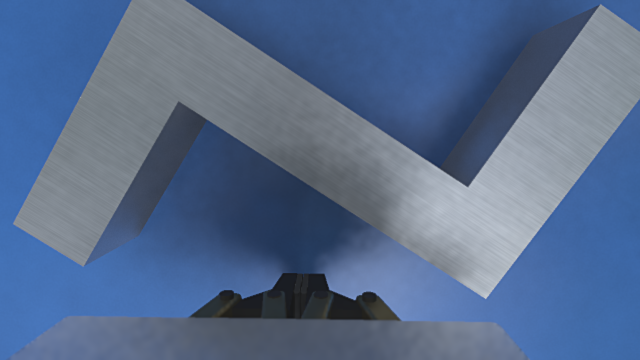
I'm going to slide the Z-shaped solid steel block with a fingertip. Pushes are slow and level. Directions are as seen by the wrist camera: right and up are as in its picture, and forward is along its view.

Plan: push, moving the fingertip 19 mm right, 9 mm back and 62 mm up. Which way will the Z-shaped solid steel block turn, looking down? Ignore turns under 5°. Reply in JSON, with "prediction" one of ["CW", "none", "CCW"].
{"prediction": "CCW"}
